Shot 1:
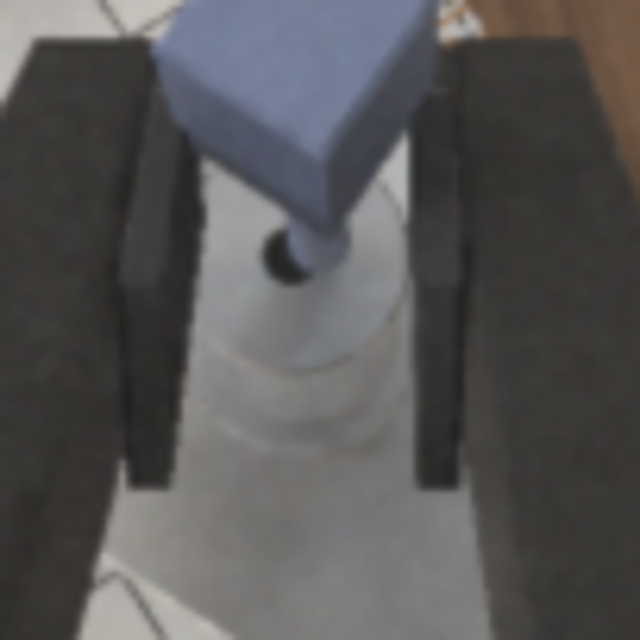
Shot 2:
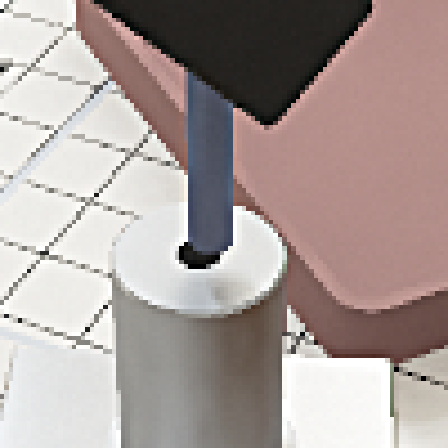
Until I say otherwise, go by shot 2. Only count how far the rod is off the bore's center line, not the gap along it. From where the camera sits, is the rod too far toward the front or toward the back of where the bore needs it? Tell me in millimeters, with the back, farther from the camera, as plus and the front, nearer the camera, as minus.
-1.8 mm
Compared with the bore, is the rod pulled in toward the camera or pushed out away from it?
Pulled in
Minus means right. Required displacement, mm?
1.3 mm
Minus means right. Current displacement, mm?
-1.3 mm
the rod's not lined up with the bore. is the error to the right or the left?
to the right
